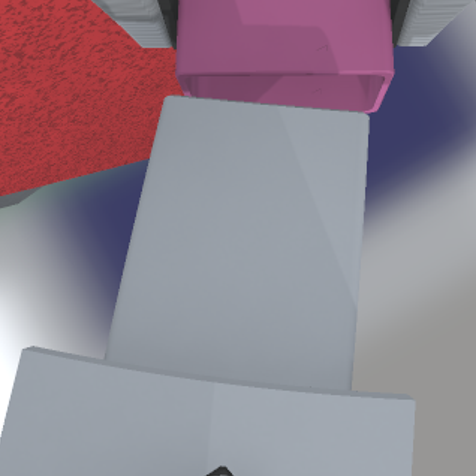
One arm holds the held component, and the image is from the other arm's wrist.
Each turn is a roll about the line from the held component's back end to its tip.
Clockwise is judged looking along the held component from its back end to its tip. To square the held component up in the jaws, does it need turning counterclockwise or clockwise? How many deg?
2 degrees clockwise
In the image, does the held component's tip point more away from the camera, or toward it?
Away
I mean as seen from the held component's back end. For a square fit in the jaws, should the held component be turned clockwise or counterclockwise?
Clockwise
